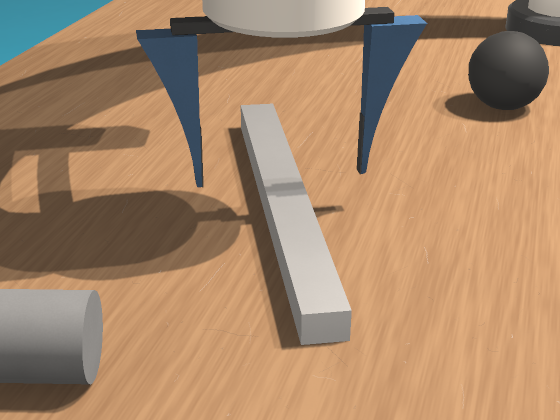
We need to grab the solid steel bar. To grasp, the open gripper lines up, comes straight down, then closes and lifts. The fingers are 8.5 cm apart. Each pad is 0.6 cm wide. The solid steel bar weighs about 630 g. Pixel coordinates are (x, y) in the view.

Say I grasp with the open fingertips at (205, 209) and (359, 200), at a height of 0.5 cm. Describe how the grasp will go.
It's held firmly, and lifts cleanly.
